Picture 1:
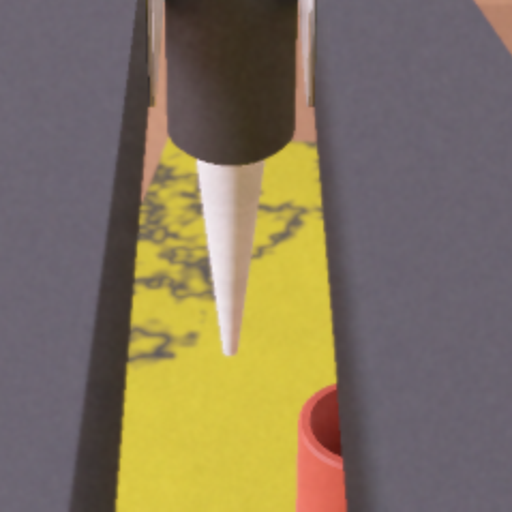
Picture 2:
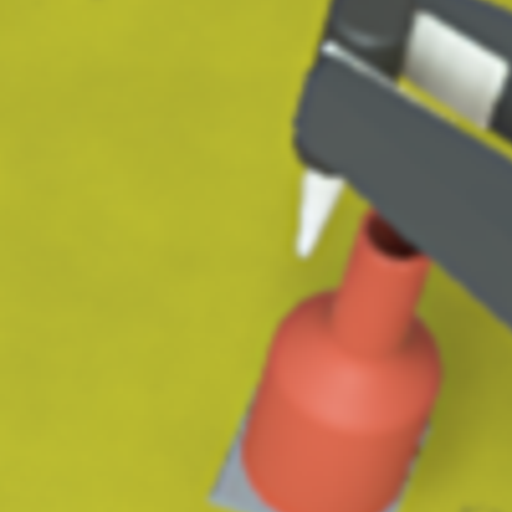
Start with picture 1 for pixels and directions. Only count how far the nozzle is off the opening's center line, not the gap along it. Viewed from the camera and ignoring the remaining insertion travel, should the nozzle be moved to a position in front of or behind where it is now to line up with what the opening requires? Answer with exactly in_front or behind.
in_front
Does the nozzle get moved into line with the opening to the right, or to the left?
right
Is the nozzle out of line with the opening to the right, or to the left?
left
